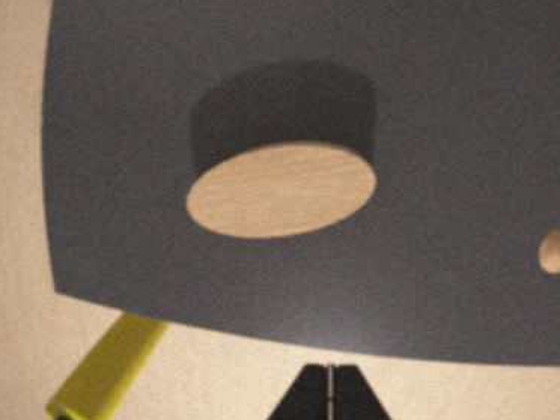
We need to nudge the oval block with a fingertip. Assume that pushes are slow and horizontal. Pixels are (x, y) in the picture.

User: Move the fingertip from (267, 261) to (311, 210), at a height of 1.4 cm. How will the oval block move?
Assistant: It slides, and turns counterclockwise by about 15° (seen from above).
